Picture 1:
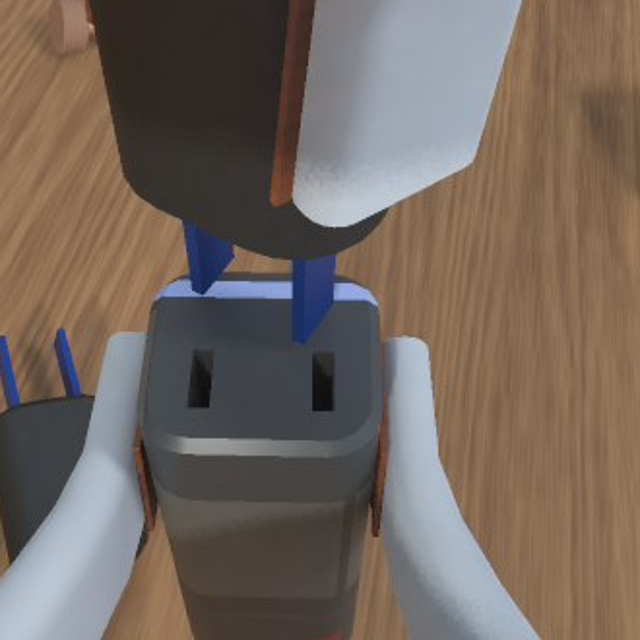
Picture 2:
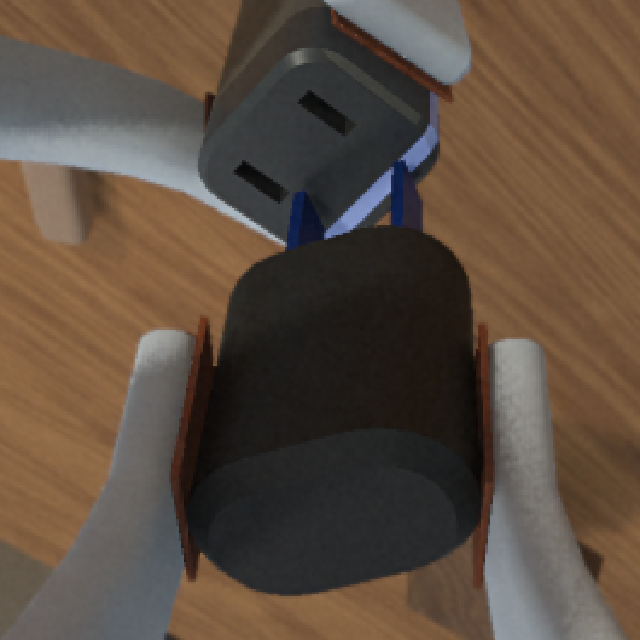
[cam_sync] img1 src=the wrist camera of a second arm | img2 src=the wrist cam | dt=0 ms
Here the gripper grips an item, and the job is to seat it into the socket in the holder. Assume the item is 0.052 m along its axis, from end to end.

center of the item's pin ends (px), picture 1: (262, 299)
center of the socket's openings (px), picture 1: (262, 379)
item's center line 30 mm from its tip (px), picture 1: (253, 92)
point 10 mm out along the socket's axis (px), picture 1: (259, 324)
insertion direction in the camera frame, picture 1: [0.00, 0.63, 0.78]
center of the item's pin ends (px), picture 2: (358, 195)
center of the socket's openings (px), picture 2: (293, 148)
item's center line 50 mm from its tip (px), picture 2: (333, 513)
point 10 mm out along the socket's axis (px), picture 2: (286, 195)
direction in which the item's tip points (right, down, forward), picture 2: [0.00, -0.58, 0.81]
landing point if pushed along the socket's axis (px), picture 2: (358, 191)
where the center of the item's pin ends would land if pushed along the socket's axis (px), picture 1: (262, 303)

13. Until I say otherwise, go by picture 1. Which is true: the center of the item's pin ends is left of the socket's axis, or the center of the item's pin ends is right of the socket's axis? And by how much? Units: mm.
right, 0.4 mm

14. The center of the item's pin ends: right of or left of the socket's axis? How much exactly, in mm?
right, 0.4 mm

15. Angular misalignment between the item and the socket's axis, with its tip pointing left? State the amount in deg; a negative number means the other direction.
0

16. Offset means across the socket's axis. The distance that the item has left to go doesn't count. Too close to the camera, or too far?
Too far.

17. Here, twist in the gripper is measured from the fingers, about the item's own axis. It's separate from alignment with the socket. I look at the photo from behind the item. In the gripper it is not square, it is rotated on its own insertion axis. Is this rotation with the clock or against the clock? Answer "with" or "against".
against

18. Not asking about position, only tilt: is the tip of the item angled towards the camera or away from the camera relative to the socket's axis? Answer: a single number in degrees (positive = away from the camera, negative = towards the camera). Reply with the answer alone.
0

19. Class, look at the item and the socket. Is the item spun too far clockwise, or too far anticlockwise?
clockwise

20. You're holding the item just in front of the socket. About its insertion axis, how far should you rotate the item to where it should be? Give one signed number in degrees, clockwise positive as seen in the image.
-29°

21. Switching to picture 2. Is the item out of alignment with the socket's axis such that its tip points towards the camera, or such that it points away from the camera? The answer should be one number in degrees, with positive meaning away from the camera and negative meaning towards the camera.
0
